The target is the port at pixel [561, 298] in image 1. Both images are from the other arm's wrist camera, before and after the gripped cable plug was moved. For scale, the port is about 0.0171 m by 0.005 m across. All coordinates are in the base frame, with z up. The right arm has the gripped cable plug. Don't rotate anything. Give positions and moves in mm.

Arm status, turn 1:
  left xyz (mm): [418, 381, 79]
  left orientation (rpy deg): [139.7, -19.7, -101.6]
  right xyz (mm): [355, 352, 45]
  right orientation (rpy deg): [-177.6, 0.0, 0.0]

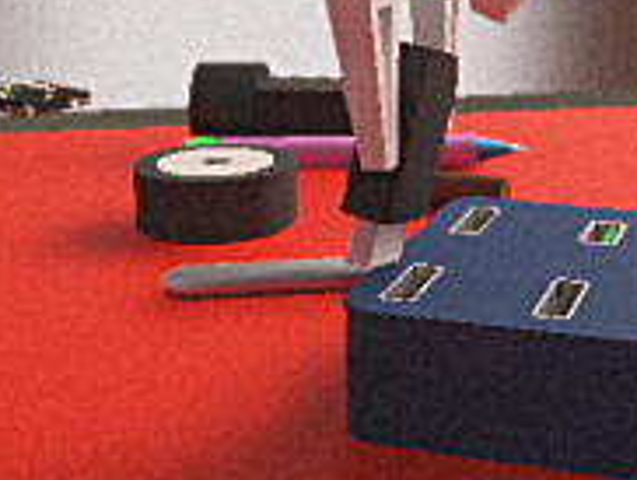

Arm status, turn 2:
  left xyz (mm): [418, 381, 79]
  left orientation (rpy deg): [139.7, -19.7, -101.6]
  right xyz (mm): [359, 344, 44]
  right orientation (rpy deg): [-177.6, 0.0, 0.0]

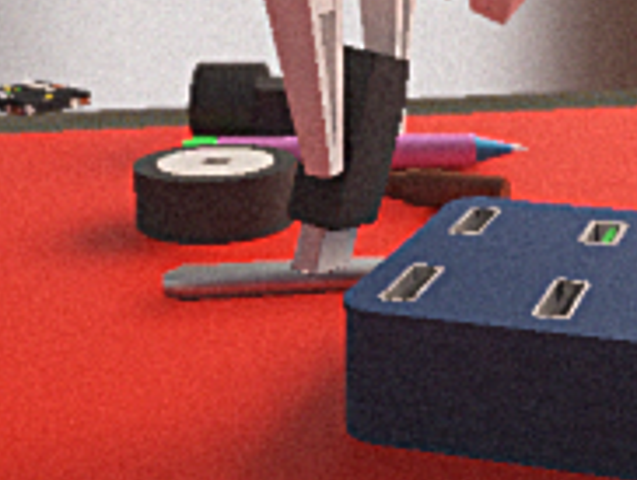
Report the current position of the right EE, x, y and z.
[359, 344, 44]

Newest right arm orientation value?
[-177.6, 0.0, 0.0]
